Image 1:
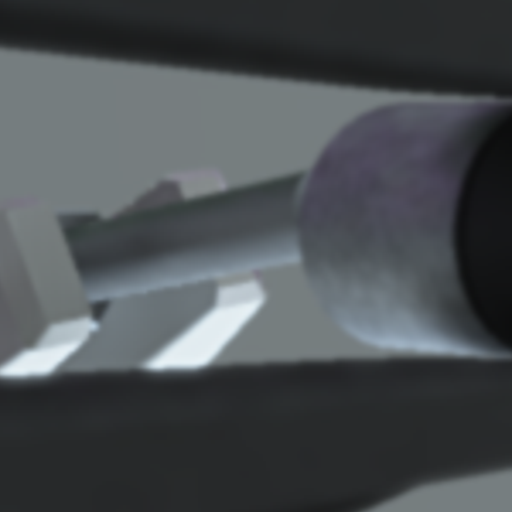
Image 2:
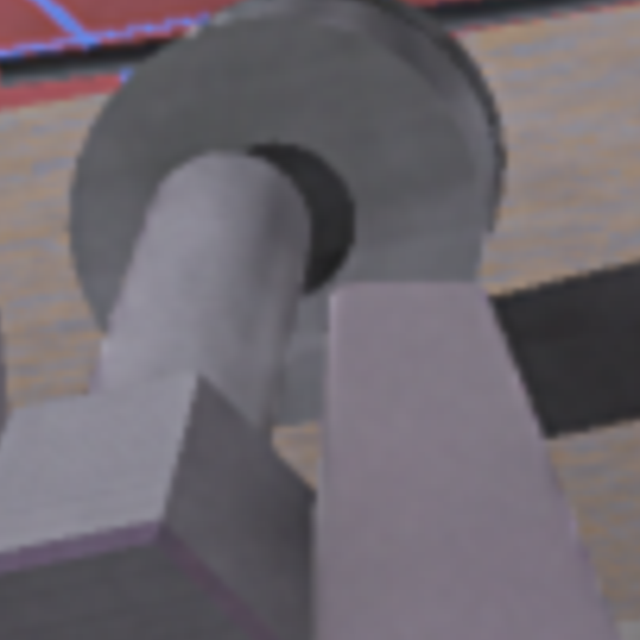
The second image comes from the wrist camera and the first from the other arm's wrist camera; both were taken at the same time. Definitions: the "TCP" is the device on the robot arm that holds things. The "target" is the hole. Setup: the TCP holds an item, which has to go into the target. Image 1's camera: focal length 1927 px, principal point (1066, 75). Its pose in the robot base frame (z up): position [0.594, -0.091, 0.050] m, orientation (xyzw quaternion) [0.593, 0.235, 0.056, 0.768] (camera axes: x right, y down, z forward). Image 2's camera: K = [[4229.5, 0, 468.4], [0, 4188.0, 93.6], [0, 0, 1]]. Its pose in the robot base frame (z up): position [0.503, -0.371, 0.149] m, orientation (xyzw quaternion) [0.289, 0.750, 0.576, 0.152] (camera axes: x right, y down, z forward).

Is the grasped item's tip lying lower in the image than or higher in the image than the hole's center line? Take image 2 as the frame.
Higher

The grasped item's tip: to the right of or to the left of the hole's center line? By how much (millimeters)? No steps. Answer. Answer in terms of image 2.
Left, 1 mm

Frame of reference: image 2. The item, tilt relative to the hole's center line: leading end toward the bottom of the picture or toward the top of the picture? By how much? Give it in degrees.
Up, 9°

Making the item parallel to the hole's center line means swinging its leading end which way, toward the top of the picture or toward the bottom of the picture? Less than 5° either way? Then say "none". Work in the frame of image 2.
Down

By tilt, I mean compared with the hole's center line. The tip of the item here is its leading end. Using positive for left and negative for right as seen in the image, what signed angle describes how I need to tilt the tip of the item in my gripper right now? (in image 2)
-2°
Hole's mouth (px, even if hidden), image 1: (405, 224)
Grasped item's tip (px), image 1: (331, 209)
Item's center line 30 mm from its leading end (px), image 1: (112, 257)
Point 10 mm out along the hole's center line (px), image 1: (321, 221)
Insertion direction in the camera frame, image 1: [0.84, -0.02, -0.55]
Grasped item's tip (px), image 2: (228, 232)
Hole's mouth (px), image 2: (275, 222)
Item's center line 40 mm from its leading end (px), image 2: (138, 568)
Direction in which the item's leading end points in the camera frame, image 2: [0.02, -0.24, 0.97]
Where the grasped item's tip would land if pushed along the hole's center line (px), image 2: (252, 204)
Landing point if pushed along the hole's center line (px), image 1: (415, 211)
